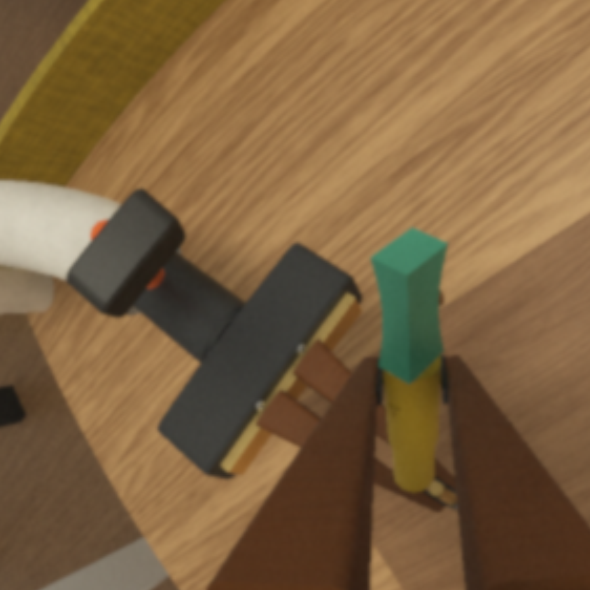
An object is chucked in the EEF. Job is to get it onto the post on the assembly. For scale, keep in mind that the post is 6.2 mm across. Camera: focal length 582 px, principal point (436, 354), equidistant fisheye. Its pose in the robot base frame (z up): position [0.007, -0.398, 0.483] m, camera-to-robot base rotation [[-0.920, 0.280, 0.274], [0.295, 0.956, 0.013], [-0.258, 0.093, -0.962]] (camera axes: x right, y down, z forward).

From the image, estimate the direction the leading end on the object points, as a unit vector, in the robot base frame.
[0.41, 0.66, -0.63]
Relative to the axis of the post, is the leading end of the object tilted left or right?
left
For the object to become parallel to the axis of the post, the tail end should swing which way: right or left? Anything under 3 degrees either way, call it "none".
left
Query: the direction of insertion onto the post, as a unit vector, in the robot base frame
[0.21, 0.37, -0.91]
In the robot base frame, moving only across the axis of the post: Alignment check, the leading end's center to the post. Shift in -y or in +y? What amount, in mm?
-y, 1.4 mm
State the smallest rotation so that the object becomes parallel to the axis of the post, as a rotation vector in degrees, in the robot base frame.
[-22, 14, 1]
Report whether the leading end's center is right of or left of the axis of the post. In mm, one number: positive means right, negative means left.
1.2
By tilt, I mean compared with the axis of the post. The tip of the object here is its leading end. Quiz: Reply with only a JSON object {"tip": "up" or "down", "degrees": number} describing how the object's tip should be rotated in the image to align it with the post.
{"tip": "up", "degrees": 24}
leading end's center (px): (414, 475)
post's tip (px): (436, 488)
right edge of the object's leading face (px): (434, 476)
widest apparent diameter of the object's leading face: 40 px
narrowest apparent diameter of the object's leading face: 34 px
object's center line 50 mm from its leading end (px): (412, 380)
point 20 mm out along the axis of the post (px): (428, 483)
